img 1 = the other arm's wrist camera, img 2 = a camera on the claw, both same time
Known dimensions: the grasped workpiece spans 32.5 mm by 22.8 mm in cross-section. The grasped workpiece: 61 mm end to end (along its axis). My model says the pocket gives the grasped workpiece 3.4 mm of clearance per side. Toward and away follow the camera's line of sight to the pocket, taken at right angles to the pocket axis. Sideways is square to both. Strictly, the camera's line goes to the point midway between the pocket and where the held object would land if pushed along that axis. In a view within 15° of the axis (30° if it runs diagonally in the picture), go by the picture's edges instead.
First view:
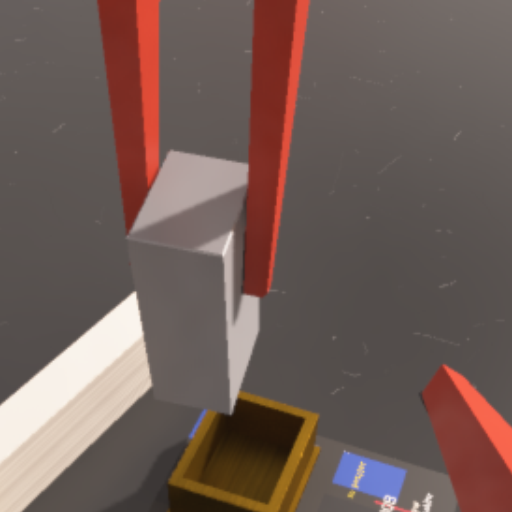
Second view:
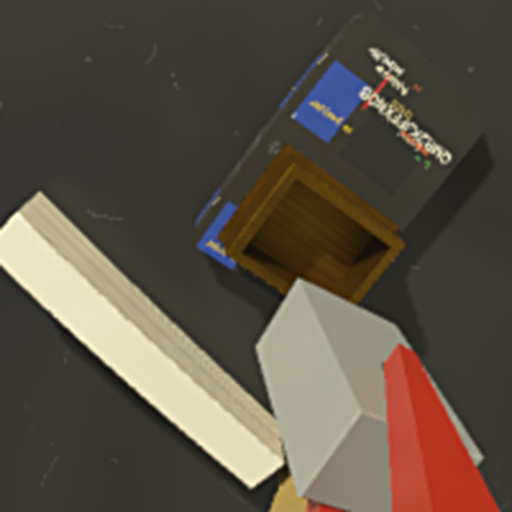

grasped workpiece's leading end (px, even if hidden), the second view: (326, 335)
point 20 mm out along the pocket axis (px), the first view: (247, 407)
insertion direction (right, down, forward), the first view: [-0.08, 0.60, 0.80]
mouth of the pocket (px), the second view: (317, 249)
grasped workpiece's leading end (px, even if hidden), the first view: (208, 365)
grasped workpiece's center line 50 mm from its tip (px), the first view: (197, 235)
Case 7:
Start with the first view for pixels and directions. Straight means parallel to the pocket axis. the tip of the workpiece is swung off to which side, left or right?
right
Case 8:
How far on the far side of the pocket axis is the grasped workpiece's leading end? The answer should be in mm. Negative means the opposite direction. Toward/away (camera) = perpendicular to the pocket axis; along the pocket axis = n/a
-0.4
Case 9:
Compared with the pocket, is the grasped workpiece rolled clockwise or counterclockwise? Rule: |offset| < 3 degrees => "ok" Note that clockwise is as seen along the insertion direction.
counterclockwise
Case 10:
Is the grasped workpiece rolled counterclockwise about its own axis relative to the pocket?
yes
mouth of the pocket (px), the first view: (246, 446)
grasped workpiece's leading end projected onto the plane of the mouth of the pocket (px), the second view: (307, 284)
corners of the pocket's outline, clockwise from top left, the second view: (296, 178), (391, 247), (336, 315), (241, 252)
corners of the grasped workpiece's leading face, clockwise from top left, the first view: (187, 319), (256, 333), (230, 414), (156, 399)
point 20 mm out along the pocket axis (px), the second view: (327, 270)
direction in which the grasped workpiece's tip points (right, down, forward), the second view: [-0.23, -0.50, 0.83]
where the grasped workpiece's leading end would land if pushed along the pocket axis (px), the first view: (209, 447)
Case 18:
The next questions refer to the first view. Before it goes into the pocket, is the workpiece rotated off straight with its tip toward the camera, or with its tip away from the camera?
It's rotated with its tip away from the camera.
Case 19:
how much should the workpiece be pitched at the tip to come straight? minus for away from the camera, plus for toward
+5°
